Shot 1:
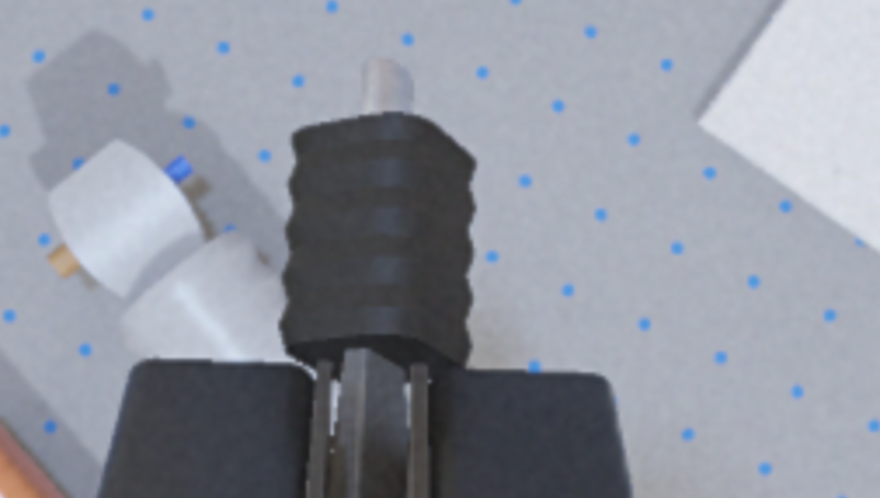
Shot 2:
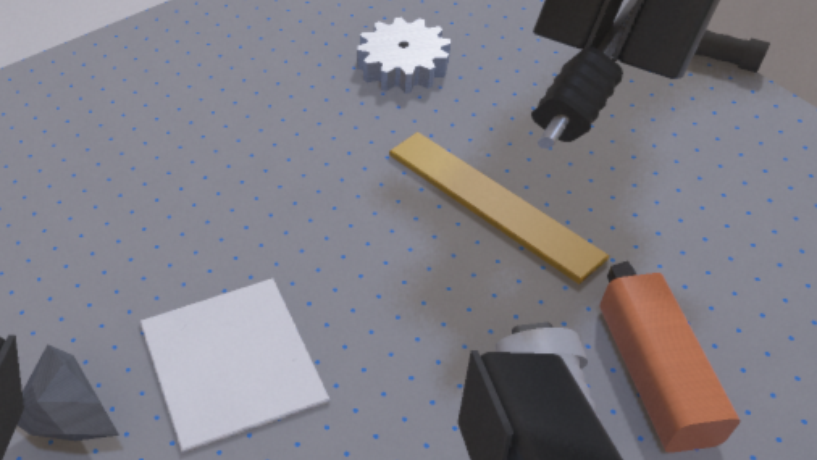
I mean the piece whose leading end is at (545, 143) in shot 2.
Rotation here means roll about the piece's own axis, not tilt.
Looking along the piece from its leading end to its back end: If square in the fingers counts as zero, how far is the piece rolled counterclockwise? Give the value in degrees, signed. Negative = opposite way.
-28

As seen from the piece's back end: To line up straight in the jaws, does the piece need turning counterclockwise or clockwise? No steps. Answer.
clockwise

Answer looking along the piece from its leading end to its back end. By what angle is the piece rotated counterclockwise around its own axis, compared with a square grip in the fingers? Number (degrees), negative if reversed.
-28

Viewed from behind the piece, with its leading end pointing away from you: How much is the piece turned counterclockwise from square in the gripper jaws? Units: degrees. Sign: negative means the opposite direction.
28

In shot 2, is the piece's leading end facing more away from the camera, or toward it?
toward
